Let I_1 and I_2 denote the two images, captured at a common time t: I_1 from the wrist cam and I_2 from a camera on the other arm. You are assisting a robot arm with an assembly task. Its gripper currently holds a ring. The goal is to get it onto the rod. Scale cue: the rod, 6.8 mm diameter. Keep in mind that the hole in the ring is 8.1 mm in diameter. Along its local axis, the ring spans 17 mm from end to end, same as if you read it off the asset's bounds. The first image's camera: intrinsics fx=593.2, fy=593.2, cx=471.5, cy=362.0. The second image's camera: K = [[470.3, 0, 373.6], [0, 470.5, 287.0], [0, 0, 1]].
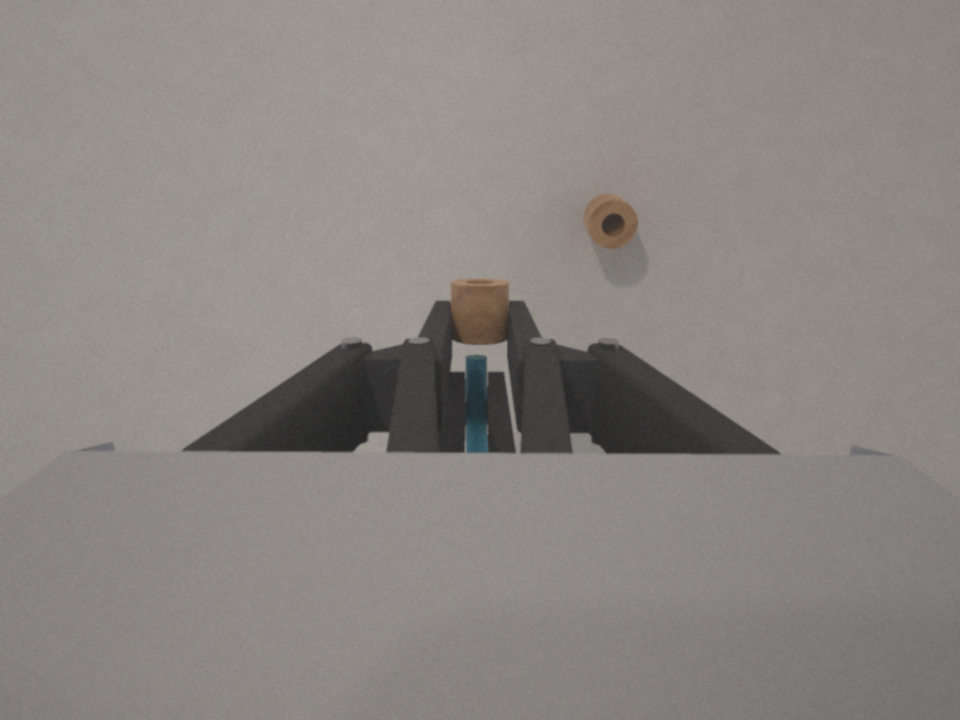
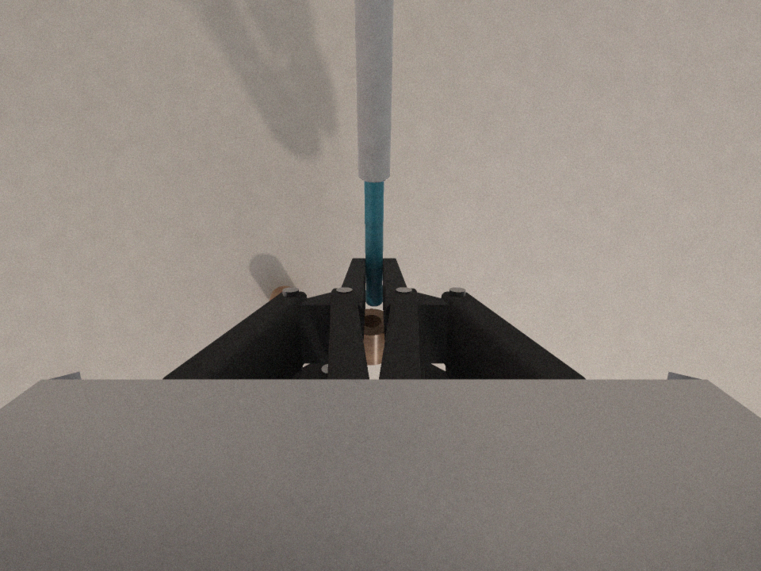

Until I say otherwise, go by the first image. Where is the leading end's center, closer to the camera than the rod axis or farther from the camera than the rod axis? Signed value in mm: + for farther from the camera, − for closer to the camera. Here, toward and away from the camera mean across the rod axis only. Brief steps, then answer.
The first image: leading end at (479, 338), rod at (476, 357)
The second image: leading end at (371, 321), rod at (374, 301)
Let g be the gap along the axis, d the offset away from the first image's camera, and s the offset to the right in the first image
s ≈ 1.1 mm
In the first image it looks 5.5 mm out along the axis: 0.97 g + 0.23 d = 5.5
In the second image it looks 8.1 mm out along the axis: 0.78 g - 0.62 d = 8.1
Solving: g = 6.8 mm, d = -4.6 mm
=> -4.6

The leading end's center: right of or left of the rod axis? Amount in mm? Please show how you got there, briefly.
Leading end at (479, 338), rod at (476, 357)
Gap along the axis ≈ 6.7 mm
Pushed straight on, it lands at (479, 360)
Its miss has a component of 3.6 px right
Scale that way ≈ 3.29 px/mm
Offset = 3.6 / 3.29 = 1.1 mm
=> 1.1 mm right

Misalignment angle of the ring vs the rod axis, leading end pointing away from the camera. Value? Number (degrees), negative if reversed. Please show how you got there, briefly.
Leading end at (479, 338)
10 mm back along its center line: (479, 305)
If it were straight, that would be at (479, 305)
The difference has a component of 0.1 px closer to the camera
At about 0.5 px/mm, that's 0.1 / 0.5 = 0.2 mm
Its tail end leans asin(0.2 / 10) = 1° that way, so its leading end points farther from the camera
=> 1

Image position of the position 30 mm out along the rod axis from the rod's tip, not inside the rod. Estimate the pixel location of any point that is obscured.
(475, 258)

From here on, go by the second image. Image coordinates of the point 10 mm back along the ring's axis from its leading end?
(371, 339)

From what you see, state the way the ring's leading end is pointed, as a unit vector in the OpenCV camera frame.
[0.01, -0.81, -0.58]

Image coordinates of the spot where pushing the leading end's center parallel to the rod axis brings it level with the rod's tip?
(371, 308)
